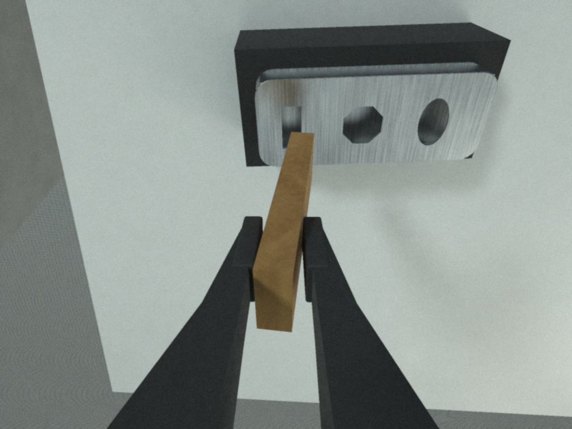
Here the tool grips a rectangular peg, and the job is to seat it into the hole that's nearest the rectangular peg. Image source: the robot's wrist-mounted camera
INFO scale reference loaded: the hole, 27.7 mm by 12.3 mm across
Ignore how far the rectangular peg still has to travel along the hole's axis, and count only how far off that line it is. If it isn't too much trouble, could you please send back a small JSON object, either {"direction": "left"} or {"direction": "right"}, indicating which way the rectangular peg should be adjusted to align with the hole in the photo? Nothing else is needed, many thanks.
{"direction": "left"}
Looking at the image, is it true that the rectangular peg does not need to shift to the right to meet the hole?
Yes
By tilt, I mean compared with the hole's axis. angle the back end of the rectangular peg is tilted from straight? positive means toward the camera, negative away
+3°
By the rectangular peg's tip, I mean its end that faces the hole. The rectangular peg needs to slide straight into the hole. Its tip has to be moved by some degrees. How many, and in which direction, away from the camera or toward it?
3 degrees, toward the camera.
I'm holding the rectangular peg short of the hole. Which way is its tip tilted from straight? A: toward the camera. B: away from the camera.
B
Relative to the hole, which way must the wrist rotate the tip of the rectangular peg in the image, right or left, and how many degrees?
Left, 9 degrees
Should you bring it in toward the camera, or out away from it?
Out away from it
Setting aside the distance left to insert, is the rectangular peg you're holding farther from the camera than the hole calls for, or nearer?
Nearer
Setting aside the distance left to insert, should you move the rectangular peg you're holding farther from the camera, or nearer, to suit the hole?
Farther
